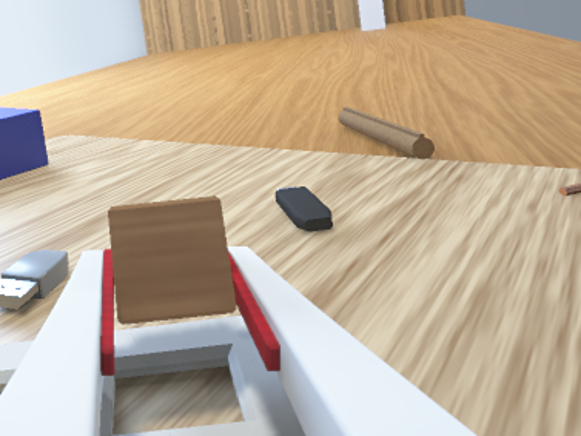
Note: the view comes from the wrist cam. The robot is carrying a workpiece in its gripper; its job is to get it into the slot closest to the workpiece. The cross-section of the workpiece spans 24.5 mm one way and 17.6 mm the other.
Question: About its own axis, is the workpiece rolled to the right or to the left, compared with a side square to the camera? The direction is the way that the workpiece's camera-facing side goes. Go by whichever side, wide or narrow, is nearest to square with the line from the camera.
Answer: Right

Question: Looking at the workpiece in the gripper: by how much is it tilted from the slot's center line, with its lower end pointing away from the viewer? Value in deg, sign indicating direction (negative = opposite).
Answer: -19.2

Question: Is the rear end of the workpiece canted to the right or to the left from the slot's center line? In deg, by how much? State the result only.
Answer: Right, 2.2°

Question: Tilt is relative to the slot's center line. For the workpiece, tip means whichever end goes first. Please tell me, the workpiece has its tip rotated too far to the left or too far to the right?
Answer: Too far to the left.

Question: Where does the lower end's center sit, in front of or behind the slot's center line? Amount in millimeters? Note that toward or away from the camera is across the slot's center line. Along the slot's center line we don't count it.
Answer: Behind, 4.9 mm

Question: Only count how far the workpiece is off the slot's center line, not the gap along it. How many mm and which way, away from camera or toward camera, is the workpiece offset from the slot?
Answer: 4.9 mm away from the camera.

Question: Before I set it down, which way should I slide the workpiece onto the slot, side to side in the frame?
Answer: Left

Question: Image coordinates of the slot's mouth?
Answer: (172, 385)

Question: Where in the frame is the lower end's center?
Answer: (173, 311)

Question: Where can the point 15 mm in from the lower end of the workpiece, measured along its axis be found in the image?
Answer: (165, 239)

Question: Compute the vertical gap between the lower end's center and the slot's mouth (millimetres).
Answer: 13.3 mm

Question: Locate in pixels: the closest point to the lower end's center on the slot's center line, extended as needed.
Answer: (163, 325)

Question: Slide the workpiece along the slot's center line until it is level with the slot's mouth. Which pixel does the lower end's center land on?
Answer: (182, 368)
